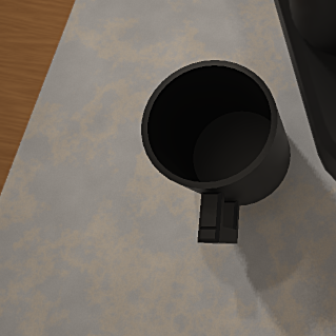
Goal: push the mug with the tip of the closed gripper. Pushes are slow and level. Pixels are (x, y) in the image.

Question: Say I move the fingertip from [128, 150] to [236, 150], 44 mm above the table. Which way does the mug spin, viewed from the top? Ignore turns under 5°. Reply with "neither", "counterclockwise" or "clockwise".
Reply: neither
